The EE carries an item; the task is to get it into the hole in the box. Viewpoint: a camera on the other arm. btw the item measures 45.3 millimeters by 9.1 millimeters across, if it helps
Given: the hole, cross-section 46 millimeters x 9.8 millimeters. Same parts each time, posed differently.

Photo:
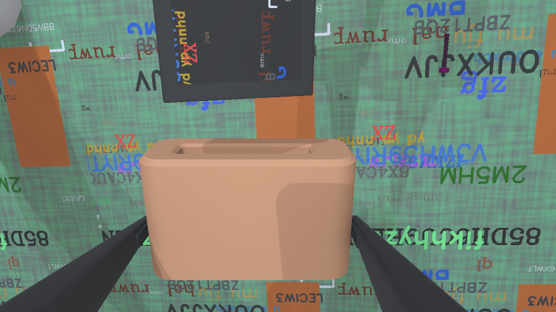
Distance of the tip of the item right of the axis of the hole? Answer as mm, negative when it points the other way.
-1
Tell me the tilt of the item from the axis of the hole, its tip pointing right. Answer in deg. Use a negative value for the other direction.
0
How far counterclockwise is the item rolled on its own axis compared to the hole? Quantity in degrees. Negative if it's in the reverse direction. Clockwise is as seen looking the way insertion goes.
+16
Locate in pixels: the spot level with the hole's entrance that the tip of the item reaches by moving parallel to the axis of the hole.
(241, 156)
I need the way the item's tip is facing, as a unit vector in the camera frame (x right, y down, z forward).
[0.00, 0.94, 0.33]

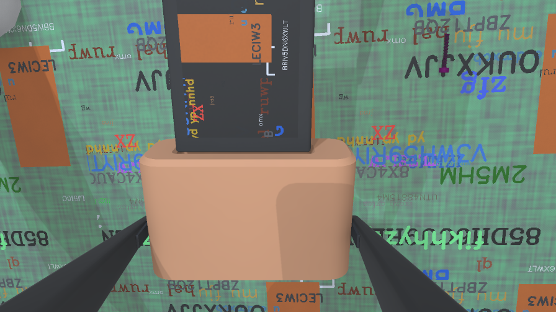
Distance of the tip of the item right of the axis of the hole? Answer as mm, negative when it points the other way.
0
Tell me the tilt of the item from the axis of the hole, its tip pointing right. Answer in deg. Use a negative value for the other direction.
0
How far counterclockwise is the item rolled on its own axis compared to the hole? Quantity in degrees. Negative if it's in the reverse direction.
0
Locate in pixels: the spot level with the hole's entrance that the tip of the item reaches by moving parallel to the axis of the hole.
(244, 148)
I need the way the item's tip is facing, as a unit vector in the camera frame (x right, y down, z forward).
[0.00, 0.94, 0.33]

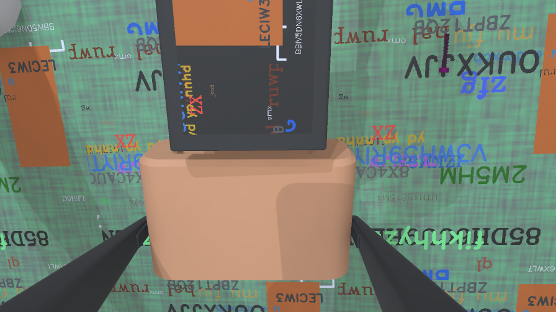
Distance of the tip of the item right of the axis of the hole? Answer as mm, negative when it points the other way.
+2
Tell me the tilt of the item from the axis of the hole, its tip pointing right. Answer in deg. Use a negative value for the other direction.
0
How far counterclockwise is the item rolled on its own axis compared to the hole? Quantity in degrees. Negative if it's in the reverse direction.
+2
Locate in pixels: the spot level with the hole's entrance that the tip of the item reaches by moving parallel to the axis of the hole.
(249, 164)
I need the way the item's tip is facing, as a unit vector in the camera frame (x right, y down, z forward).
[0.00, 0.94, 0.33]

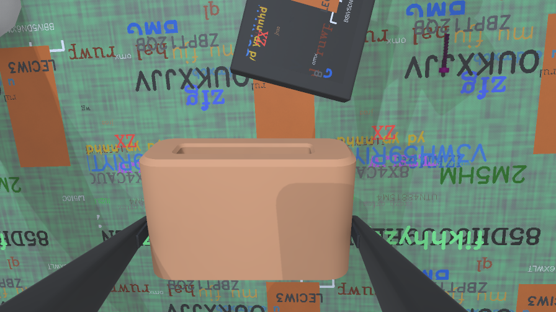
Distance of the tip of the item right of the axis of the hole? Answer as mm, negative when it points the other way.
+16
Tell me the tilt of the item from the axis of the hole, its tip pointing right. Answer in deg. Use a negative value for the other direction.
-14
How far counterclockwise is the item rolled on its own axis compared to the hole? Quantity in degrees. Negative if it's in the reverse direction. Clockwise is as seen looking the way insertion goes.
+3
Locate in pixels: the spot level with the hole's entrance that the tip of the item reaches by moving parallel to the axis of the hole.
(289, 135)
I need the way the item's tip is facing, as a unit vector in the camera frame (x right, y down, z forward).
[-0.24, 0.97, 0.01]

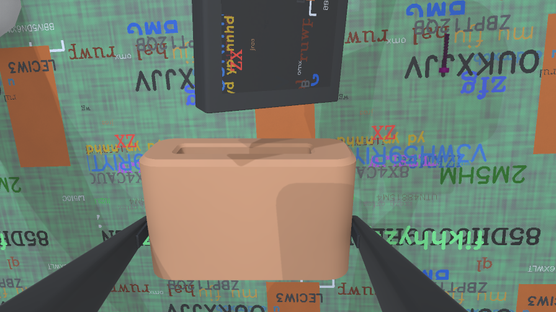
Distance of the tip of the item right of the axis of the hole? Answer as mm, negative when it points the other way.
+9
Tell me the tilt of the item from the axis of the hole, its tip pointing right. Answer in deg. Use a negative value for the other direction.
-2
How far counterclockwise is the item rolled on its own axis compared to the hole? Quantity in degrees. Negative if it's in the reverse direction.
+32
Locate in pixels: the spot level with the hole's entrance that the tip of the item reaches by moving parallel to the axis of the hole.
(272, 159)
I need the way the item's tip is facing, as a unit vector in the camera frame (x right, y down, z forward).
[-0.04, 0.94, 0.35]

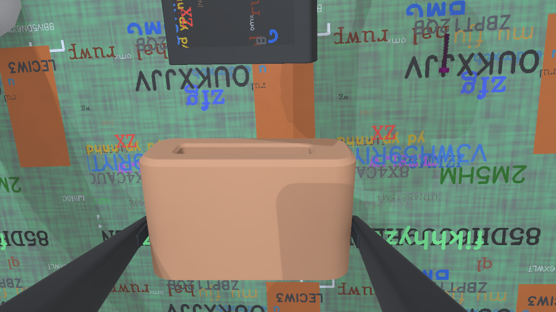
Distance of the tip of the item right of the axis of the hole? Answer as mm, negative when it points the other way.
0
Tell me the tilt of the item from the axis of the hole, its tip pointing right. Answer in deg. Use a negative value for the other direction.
+2
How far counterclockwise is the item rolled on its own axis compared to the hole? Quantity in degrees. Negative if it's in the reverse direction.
-18
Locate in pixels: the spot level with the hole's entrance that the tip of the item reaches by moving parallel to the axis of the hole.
(243, 155)
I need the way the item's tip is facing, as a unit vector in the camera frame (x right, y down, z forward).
[0.04, 0.95, 0.31]

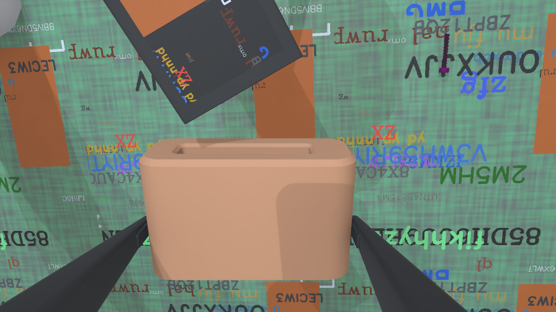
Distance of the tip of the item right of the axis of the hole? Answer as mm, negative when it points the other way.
0
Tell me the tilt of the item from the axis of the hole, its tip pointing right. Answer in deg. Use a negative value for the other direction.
+29
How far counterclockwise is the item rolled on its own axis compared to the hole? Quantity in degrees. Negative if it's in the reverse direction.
+7
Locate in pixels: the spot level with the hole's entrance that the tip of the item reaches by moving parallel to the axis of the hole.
(244, 144)
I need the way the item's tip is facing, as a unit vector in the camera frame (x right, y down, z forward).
[0.49, 0.83, 0.29]

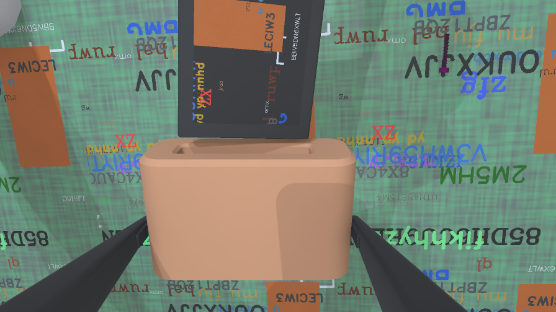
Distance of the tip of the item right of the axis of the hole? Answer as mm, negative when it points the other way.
0
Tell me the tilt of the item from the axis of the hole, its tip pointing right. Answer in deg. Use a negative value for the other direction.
-5
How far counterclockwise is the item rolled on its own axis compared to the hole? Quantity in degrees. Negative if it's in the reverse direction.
+14
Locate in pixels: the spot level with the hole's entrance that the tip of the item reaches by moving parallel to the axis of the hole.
(245, 145)
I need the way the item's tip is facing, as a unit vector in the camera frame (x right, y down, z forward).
[-0.09, 0.95, 0.31]
